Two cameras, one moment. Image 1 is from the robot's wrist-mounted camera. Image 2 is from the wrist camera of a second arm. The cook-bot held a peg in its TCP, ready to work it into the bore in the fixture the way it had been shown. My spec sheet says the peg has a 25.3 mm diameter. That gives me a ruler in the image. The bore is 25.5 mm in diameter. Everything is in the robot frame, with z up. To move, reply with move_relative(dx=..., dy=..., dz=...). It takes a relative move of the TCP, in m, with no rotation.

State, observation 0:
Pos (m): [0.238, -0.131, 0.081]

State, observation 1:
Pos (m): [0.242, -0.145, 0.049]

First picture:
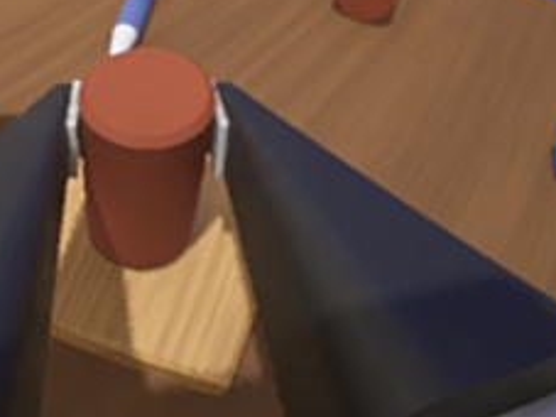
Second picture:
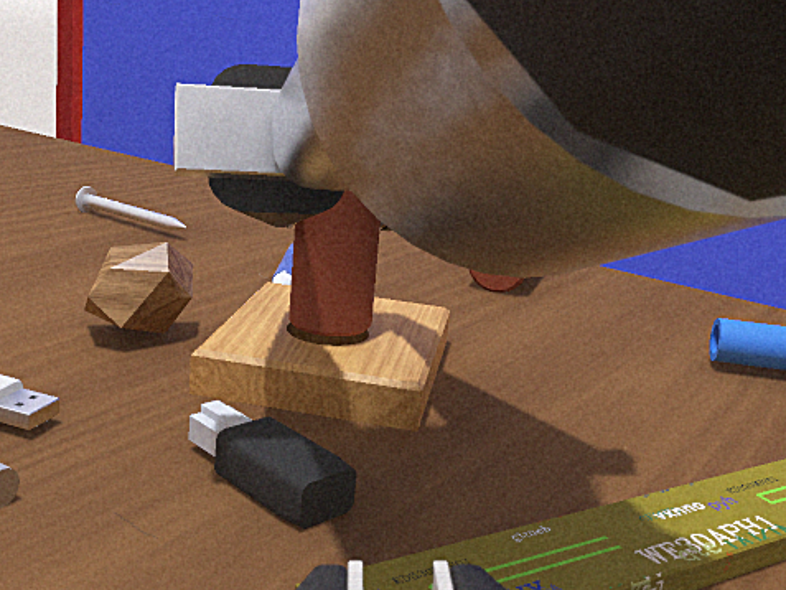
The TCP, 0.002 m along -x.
move_relative(dx=-0.002, dy=0.000, dz=0.000)
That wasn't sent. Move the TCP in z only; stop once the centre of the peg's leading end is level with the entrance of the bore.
move_relative(dx=0.000, dy=0.000, dz=-0.002)
